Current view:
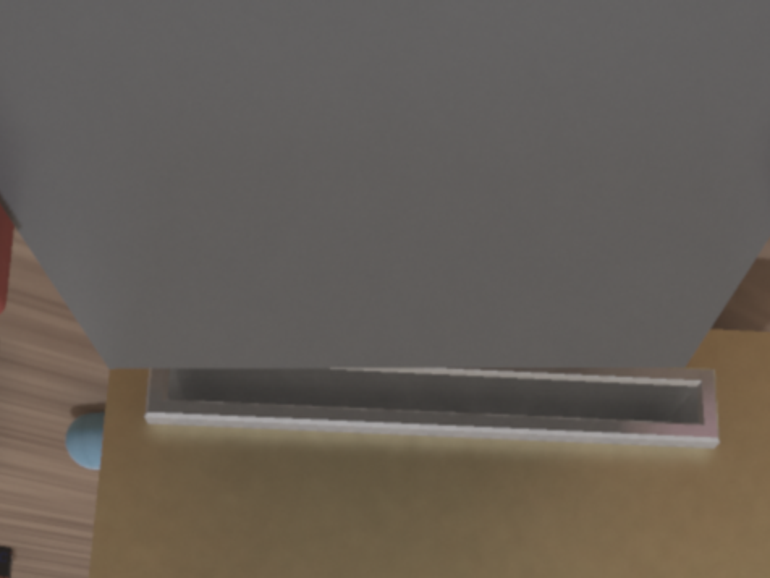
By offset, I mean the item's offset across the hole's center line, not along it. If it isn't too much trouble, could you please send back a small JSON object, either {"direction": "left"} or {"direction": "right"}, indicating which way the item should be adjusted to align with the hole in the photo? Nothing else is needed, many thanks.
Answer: {"direction": "right"}

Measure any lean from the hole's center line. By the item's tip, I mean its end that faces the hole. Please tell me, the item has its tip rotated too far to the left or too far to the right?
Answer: Too far to the right.
